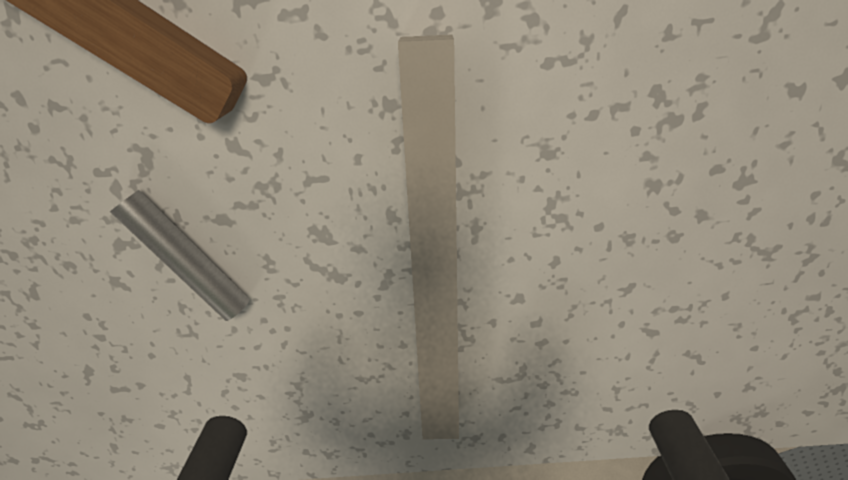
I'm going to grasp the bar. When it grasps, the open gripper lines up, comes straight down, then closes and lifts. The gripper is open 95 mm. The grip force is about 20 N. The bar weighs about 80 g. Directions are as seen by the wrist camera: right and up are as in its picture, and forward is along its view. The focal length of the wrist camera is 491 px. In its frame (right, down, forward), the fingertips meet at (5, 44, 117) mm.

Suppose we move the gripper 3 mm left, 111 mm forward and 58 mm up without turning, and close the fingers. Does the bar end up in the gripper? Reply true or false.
true
